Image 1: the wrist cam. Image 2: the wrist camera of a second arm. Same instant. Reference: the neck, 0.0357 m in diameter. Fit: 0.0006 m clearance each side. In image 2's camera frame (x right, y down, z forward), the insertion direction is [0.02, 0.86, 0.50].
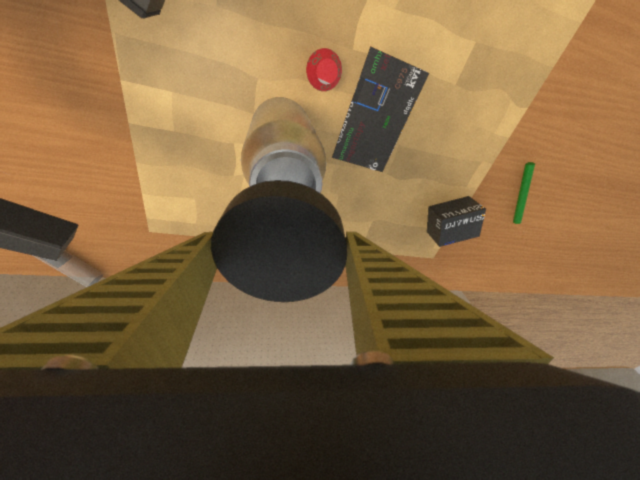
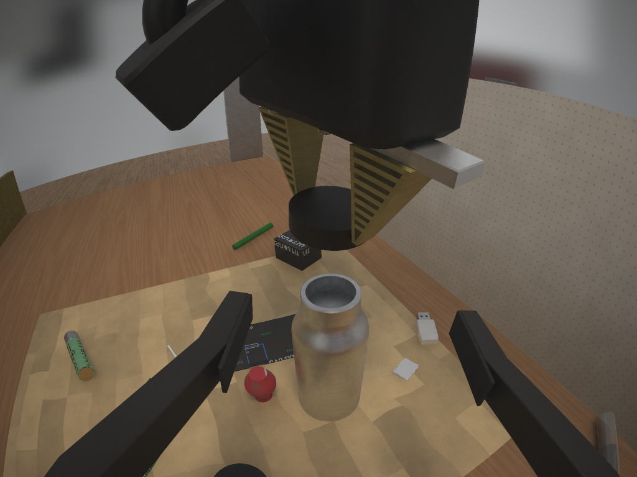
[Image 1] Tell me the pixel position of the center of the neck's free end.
(286, 186)
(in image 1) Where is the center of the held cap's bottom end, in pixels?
(283, 236)
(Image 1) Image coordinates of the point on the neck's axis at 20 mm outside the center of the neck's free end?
(288, 206)
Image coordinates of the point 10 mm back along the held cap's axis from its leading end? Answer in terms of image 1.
(280, 255)
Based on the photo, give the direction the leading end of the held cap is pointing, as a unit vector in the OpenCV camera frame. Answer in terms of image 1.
[-0.02, -0.58, 0.81]
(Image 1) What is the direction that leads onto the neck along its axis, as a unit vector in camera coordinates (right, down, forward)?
[-0.15, -0.59, 0.79]
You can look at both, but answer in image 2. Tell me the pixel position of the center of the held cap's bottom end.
(330, 225)
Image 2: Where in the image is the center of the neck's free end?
(330, 291)
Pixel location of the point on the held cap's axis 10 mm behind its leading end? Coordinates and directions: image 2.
(332, 207)
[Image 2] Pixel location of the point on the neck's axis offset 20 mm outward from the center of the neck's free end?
(330, 262)
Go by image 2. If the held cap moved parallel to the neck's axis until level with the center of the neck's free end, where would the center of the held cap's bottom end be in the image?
(330, 294)
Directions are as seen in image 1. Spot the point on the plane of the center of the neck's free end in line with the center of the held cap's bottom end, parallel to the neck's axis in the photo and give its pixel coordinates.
(281, 182)
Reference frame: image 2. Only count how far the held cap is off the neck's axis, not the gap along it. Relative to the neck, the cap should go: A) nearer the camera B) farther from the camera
B
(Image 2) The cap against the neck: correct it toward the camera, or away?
away
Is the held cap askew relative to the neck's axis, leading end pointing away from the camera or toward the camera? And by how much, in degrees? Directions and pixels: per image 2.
Away, 6°
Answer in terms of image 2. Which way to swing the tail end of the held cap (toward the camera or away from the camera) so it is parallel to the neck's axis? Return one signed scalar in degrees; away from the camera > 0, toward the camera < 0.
+6
